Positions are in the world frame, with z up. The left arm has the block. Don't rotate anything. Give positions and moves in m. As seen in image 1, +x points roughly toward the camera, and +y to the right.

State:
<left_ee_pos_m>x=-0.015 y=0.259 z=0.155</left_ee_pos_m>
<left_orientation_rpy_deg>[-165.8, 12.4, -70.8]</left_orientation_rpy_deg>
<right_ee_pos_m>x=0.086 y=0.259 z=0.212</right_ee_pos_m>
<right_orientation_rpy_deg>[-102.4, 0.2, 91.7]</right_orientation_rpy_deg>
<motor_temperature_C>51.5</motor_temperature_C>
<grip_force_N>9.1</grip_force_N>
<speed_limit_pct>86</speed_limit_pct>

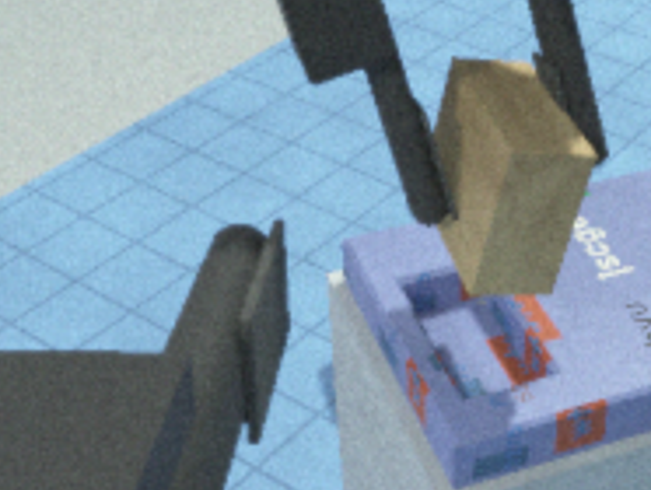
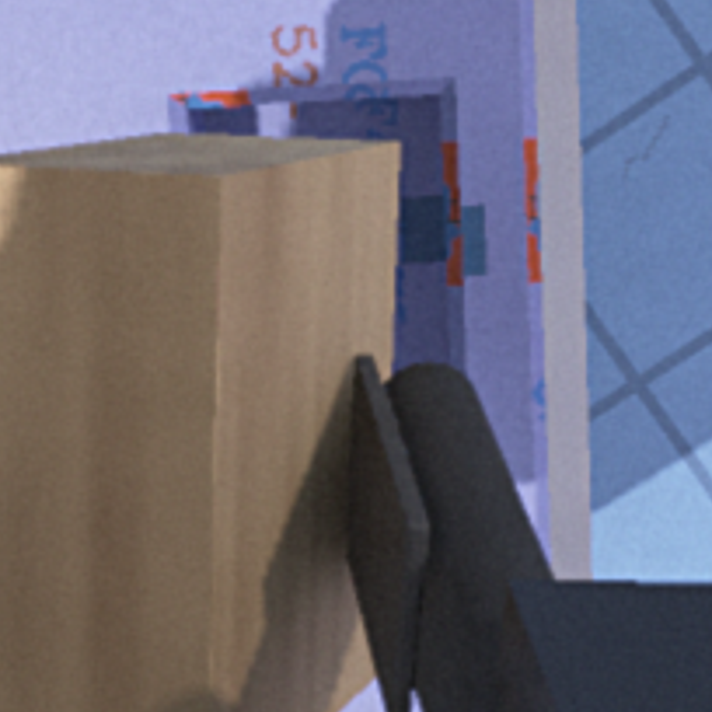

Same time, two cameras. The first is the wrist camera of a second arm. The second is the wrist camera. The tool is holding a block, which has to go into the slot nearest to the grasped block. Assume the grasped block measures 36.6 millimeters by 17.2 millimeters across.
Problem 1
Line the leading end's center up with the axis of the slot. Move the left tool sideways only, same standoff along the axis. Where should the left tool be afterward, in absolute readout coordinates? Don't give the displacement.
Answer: x=-0.014 y=0.258 z=0.155
